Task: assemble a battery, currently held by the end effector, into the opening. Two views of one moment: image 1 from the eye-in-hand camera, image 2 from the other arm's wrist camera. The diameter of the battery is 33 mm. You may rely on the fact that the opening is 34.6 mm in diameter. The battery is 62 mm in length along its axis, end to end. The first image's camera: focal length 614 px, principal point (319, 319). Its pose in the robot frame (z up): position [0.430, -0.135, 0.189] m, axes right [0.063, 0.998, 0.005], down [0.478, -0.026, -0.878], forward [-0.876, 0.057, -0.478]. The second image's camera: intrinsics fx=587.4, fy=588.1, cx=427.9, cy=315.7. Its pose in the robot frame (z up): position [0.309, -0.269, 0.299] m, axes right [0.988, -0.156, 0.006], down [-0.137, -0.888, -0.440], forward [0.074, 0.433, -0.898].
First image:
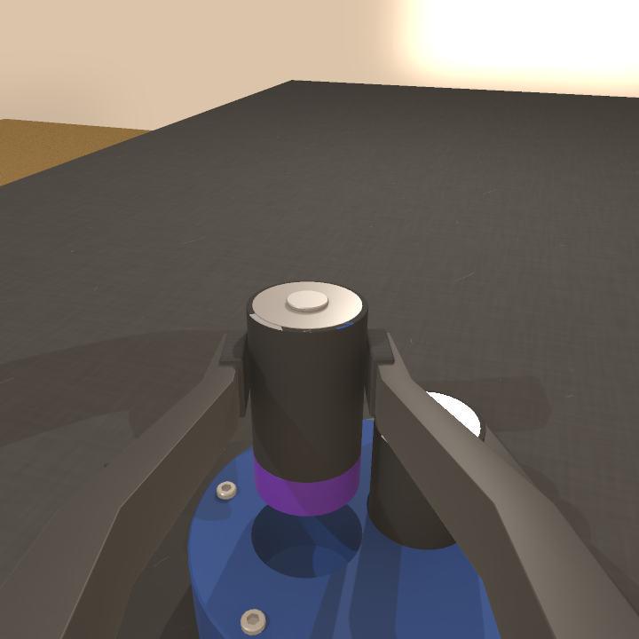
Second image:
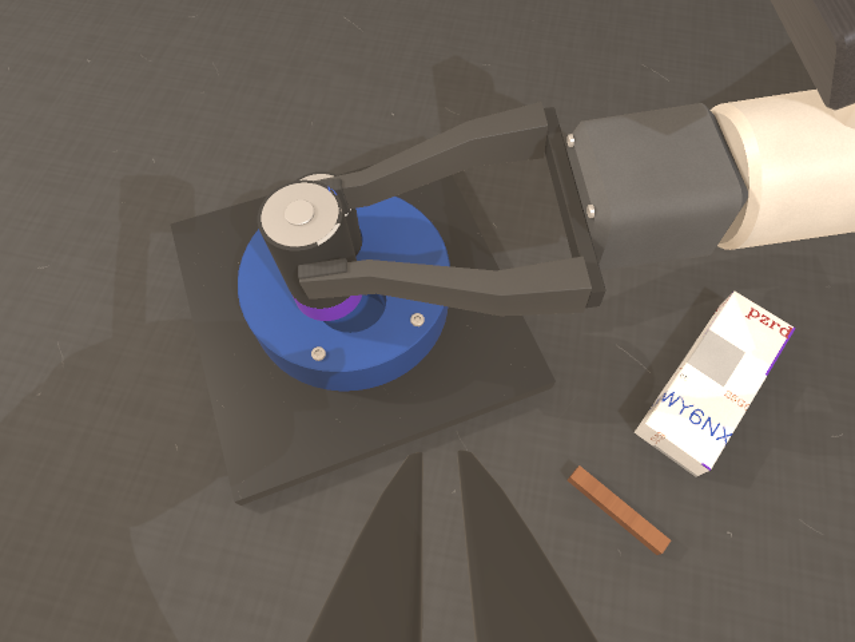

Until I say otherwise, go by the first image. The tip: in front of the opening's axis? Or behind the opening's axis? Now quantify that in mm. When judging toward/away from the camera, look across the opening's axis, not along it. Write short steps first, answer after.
The first image: tip at (307, 478), opening at (306, 531)
The second image: tip at (328, 290), opening at (351, 301)
Let g be the gap along the axis, d the offset away from the first image's camera, and s the offset to the right in the first image
s ≈ 0.2 mm
In the first image it looks 15.6 mm out along the axis: 0.67 g + 0.74 d = 15.6
In the second image it looks -9.3 mm across the axis (right is positive): -0.99 d + 0.15 s = -9.3
Solving: g = 12.9 mm, d = 9.4 mm
So: 9.4 mm behind

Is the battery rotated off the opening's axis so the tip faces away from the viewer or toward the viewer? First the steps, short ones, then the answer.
If it were straight, the battery would be seen about 47° from end-on
It's seen about 49° from end-on
Its back end leans 49 - 47 = 2° away from the viewer, so its tip points toward the viewer
So: Toward
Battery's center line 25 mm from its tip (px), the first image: (307, 413)
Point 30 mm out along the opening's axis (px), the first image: (306, 456)
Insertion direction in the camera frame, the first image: [0.00, 0.88, 0.48]
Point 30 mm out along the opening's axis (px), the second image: (344, 270)
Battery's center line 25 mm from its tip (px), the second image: (318, 262)
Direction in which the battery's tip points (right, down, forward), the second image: [0.03, 0.44, 0.90]
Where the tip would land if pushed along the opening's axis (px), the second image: (332, 302)
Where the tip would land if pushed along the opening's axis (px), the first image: (307, 508)

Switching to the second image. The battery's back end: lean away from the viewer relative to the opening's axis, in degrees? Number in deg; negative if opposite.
1
